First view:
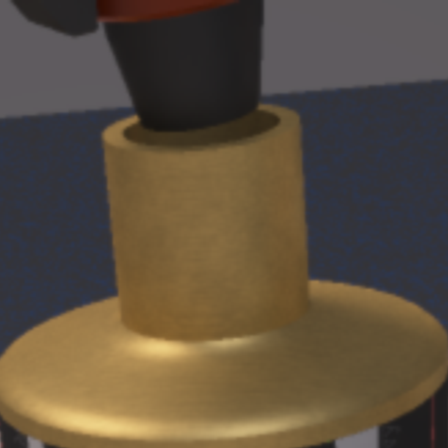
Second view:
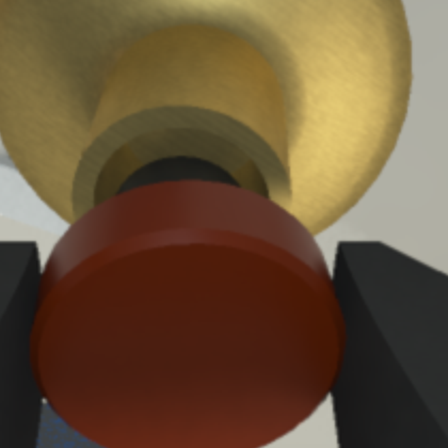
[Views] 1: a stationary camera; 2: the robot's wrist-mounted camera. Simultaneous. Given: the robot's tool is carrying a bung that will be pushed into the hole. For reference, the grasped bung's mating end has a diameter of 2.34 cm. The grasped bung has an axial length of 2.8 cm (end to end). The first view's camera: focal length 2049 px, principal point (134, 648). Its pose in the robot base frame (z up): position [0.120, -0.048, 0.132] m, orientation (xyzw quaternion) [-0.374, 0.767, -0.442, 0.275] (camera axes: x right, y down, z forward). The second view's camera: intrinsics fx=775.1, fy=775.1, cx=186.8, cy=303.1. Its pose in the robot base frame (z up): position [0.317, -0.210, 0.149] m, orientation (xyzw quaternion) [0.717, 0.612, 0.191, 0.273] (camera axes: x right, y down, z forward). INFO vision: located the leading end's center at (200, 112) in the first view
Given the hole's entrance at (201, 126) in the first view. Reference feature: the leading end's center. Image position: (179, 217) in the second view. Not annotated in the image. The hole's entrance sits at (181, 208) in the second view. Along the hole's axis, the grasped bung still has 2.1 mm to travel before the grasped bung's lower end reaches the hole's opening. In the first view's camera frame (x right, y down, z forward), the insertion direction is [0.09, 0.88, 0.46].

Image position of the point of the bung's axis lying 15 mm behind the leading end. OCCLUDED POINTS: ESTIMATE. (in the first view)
(182, 10)

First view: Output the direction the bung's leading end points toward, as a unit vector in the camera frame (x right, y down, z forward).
[0.18, 0.85, 0.49]

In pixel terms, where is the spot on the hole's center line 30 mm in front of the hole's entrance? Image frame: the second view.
(162, 363)

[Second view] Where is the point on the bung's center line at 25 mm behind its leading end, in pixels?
(188, 344)

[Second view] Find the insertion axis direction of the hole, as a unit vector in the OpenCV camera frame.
[0.06, -0.63, 0.78]

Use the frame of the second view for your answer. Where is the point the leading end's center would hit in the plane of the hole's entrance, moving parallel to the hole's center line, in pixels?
(180, 209)

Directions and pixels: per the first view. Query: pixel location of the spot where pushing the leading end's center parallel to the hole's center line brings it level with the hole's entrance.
(201, 126)

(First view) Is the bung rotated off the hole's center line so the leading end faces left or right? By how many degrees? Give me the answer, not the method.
right, 5 degrees

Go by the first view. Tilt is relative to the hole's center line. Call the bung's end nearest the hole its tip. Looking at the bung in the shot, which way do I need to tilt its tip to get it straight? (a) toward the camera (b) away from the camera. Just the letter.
a

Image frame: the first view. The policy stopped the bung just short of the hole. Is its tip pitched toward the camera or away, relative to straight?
Its tip is pitched away from the camera.
